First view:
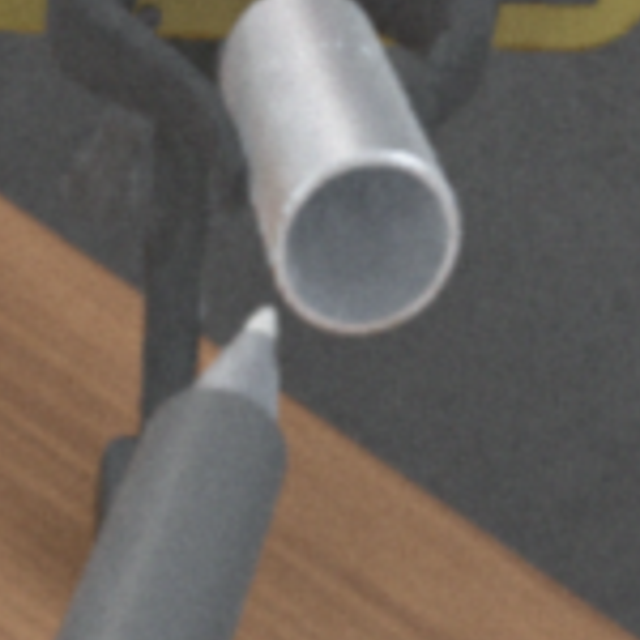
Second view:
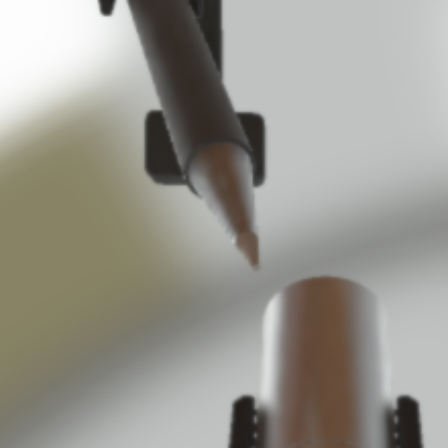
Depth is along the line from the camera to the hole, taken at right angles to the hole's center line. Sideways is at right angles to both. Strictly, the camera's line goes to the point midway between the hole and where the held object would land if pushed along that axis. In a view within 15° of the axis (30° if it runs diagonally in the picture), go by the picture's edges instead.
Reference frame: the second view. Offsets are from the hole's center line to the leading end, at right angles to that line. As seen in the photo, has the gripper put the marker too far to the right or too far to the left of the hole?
It has put it too far to the left.

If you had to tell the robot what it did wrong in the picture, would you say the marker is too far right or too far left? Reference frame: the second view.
I'd say it's too far left.

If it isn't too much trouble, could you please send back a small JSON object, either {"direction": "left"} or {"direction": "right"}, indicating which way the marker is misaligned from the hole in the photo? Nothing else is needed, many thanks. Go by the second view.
{"direction": "left"}

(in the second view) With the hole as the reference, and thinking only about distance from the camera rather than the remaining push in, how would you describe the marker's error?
Closer to the camera than the target

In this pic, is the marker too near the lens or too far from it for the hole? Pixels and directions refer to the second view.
Too near

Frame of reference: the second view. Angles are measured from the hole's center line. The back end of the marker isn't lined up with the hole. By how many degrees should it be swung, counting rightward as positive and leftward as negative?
+16°

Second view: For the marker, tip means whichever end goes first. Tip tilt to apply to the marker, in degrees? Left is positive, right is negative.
+16°

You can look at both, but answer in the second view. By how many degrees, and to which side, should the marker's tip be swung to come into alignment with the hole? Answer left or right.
16 degrees, left
